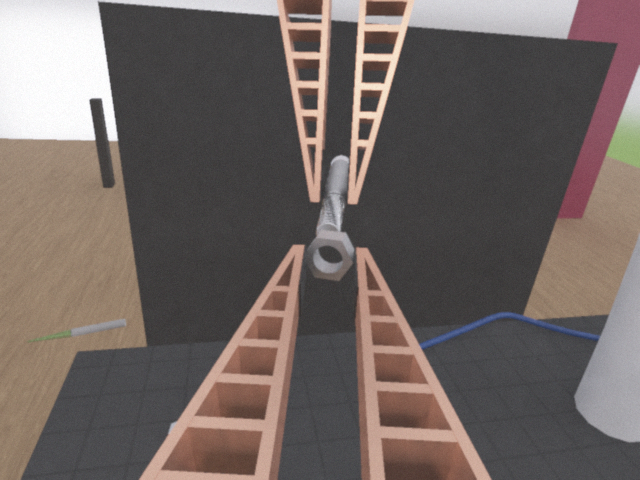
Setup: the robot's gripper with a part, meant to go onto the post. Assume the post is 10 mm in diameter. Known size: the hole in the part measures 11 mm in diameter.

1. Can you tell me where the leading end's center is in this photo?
(332,250)
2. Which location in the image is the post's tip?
(327,234)
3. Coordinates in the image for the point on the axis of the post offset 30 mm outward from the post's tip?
(320,273)
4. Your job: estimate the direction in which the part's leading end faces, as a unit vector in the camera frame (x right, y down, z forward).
[0.22, -0.36, 0.90]
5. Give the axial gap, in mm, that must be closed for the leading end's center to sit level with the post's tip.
10.5 mm
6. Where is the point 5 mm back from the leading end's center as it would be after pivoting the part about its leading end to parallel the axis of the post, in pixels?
(331,256)
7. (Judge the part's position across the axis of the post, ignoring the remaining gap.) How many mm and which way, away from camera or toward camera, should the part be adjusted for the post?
1.3 mm toward the camera.
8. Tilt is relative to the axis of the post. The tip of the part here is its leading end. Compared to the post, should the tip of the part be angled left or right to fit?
Left.
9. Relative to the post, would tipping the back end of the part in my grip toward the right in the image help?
Yes
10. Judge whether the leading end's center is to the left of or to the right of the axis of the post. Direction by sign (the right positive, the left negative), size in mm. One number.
2.9
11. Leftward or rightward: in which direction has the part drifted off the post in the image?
Rightward
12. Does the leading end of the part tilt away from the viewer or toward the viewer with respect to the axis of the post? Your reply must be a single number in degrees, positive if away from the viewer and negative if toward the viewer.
4
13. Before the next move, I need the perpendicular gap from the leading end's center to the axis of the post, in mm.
3.2
